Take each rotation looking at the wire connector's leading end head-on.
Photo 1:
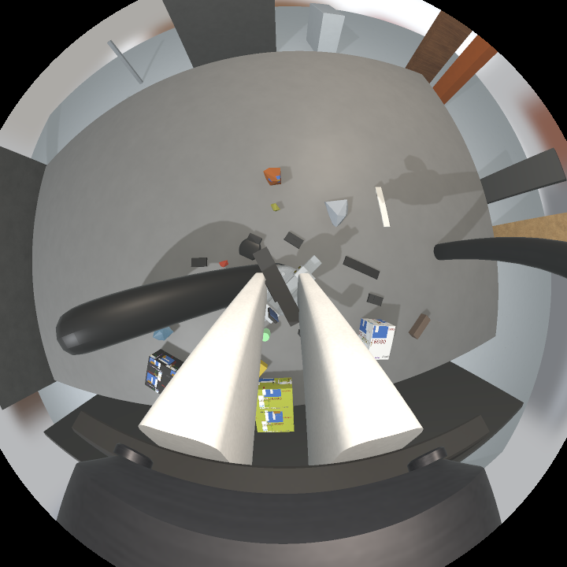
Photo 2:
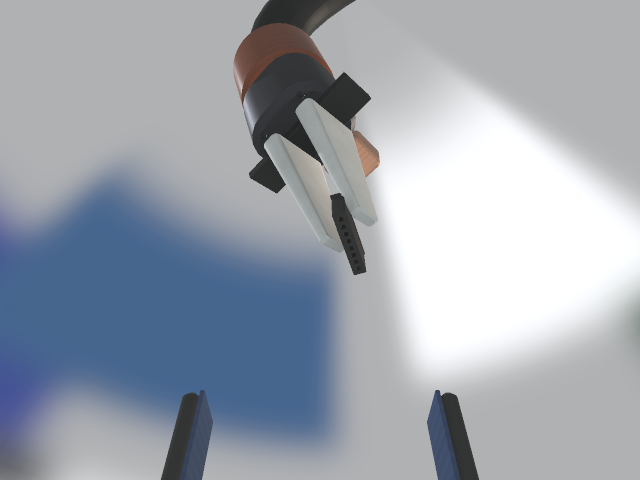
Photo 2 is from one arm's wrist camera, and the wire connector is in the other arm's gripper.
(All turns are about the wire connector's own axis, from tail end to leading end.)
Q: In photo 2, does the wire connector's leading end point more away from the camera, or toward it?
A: toward
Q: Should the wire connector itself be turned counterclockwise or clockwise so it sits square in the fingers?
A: counterclockwise
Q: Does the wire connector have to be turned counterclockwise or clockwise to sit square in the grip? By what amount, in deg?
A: counterclockwise, 28°
